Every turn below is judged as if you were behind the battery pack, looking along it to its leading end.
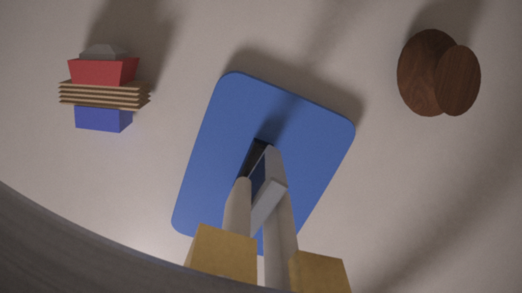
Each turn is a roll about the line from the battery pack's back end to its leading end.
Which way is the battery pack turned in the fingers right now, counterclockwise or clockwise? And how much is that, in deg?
Clockwise, 8°
